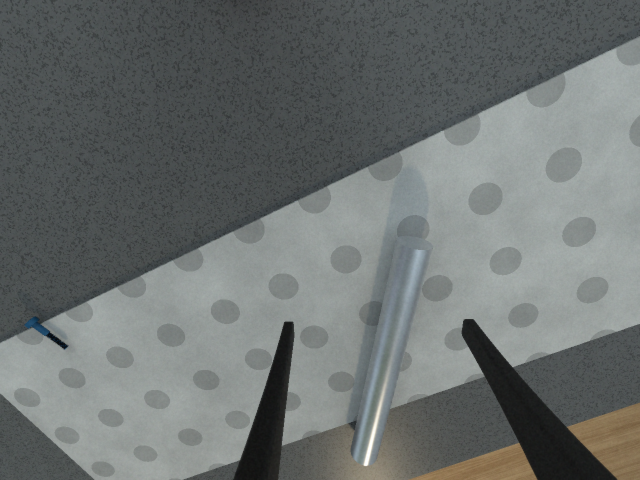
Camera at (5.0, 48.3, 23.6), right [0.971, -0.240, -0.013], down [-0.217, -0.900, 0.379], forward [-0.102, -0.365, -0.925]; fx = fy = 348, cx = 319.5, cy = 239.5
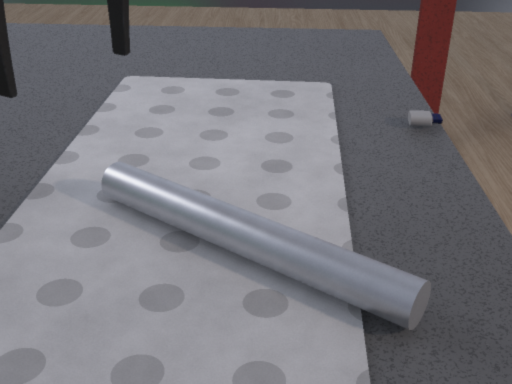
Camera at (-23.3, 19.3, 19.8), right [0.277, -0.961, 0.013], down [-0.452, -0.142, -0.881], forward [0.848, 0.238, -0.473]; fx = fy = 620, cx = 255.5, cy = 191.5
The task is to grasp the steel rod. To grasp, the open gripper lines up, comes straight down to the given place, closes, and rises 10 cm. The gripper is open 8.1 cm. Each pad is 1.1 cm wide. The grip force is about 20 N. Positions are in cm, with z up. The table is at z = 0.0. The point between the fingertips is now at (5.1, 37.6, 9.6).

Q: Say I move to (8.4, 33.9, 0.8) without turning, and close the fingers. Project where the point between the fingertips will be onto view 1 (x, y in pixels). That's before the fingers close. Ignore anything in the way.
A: (414, 288)

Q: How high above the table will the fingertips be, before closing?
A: 0.8 cm

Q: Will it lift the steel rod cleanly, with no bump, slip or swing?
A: No

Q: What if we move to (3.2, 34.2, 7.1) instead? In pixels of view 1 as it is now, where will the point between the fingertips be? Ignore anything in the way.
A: (351, 355)

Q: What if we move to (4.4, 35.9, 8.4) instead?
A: (368, 343)

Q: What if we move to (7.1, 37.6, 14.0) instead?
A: (451, 391)

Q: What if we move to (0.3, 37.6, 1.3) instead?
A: (295, 270)

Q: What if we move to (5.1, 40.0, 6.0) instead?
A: (360, 253)

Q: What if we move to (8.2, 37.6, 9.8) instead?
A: (443, 317)

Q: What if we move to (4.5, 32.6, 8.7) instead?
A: (381, 392)

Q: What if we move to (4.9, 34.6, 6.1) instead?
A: (375, 334)
